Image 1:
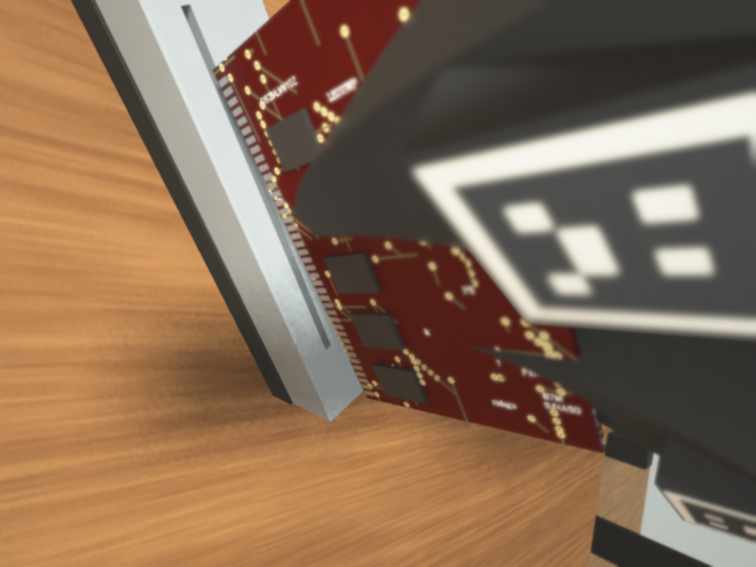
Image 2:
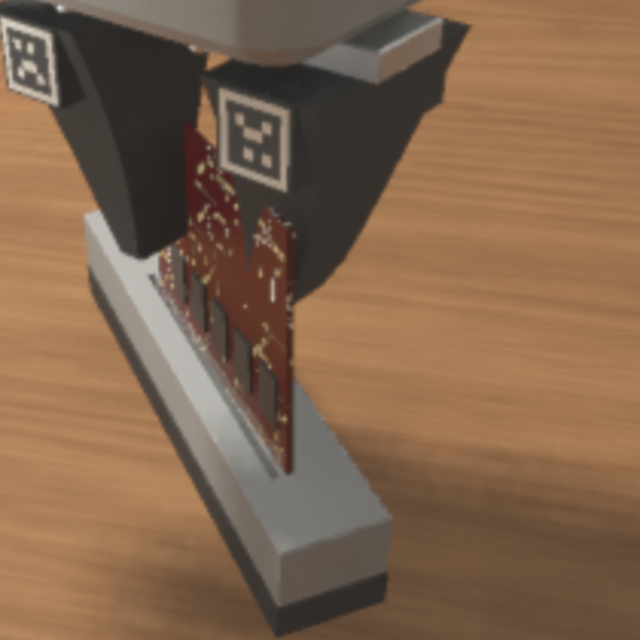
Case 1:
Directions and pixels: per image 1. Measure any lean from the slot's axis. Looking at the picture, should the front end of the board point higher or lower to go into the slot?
higher

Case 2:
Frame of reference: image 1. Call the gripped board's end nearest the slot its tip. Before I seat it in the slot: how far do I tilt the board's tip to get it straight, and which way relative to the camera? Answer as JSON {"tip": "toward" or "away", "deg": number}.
{"tip": "toward", "deg": 1.8}

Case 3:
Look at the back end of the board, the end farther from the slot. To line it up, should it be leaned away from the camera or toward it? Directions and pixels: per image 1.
Away

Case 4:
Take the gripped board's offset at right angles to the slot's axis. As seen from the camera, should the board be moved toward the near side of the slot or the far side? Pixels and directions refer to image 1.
near

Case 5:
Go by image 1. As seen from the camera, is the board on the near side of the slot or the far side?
far

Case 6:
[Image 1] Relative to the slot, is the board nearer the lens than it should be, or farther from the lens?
Farther

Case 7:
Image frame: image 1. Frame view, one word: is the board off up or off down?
down

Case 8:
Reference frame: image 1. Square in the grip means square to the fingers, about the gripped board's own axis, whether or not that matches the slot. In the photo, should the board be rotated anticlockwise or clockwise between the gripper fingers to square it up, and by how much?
It should be rotated 27.7° anticlockwise between the fingers.

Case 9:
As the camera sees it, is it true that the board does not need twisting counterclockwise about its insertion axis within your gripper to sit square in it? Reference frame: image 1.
No
